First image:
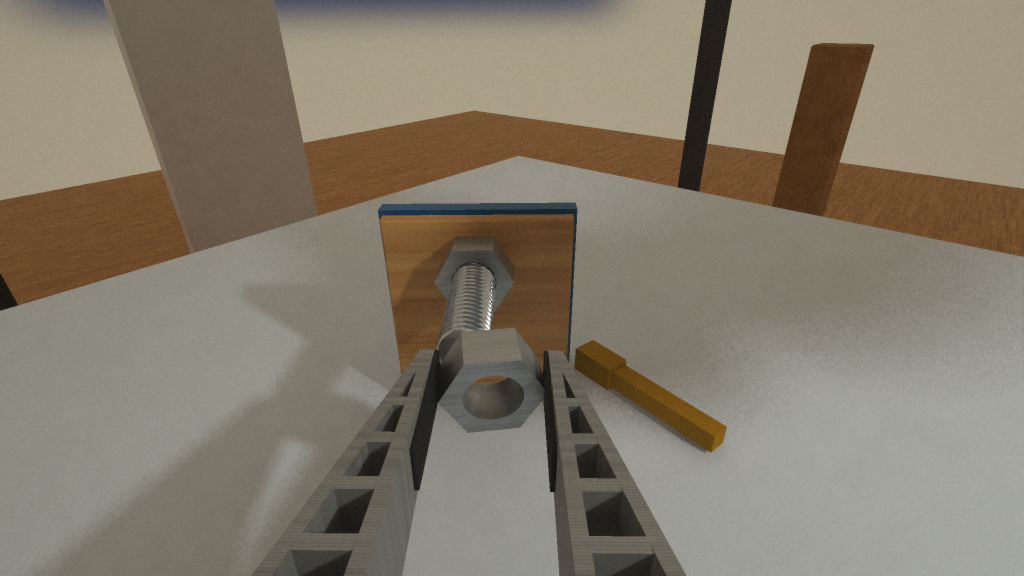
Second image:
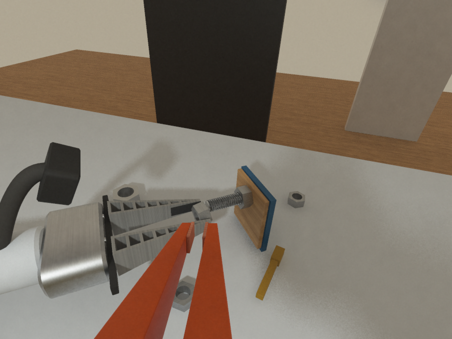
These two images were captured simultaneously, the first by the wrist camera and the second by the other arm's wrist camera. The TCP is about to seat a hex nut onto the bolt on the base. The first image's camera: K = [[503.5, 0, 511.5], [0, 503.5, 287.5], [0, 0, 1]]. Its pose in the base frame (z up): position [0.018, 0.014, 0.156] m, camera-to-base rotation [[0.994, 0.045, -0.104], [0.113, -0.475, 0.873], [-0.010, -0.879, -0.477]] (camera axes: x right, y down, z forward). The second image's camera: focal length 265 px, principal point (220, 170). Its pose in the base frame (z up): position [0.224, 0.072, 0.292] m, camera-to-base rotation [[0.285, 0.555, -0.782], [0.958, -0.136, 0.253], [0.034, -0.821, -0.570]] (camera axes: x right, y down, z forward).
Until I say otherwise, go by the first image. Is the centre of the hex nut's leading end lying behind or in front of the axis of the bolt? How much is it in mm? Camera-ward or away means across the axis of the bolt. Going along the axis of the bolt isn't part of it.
behind, 1 mm
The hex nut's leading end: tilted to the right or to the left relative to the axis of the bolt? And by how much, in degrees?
left, 8.6 degrees
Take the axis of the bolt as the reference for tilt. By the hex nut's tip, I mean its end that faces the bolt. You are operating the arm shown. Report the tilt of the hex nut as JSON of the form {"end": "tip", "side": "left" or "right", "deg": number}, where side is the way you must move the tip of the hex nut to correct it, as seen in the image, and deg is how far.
{"end": "tip", "side": "right", "deg": 8.6}
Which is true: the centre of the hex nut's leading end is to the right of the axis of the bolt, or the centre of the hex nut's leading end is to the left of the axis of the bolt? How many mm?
right, 8 mm
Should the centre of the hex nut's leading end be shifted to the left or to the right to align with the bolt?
left
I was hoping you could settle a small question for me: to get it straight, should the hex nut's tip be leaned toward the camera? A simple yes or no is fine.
No
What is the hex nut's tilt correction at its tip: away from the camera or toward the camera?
The tip needs 4.7° away from the camera.
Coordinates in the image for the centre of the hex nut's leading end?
(488, 363)
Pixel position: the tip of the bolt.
(462, 351)
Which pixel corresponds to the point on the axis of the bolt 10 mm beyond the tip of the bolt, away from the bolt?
(459, 372)
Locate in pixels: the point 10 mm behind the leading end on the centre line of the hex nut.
(492, 388)
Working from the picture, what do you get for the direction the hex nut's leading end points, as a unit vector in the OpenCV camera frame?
[-0.13, -0.56, 0.82]
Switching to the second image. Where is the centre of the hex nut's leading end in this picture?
(206, 212)
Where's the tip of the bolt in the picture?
(207, 206)
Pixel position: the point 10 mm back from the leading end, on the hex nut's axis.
(199, 215)
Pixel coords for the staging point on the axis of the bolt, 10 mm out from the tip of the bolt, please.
(199, 208)
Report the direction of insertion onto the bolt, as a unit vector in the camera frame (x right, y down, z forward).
[0.92, -0.19, 0.33]
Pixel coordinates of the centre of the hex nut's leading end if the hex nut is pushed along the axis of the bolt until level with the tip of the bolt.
(209, 211)
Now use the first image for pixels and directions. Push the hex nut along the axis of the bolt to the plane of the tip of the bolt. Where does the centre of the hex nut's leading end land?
(489, 356)
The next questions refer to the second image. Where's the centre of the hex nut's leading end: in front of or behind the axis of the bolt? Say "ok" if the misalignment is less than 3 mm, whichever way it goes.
in front
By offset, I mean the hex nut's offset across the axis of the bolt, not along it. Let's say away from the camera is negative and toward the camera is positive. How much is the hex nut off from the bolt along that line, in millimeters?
+4 mm
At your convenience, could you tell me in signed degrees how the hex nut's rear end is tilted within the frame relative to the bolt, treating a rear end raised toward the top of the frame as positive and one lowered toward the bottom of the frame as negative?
-9.6°
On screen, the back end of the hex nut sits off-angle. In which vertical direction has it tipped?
Down
